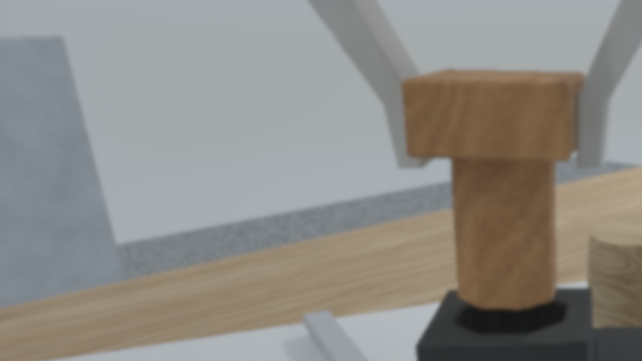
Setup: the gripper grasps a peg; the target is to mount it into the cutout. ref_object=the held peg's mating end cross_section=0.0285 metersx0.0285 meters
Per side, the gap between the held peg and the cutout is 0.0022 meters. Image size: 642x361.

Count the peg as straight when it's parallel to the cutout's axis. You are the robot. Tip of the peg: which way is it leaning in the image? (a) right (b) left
b

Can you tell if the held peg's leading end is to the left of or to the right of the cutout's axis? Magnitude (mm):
1 mm left

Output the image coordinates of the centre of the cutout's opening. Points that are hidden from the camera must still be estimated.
(511, 313)

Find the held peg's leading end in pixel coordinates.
(508, 294)

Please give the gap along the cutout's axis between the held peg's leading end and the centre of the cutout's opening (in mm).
5

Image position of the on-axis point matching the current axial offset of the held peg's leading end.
(510, 297)

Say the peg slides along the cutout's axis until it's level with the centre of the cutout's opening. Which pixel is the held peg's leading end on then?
(509, 309)
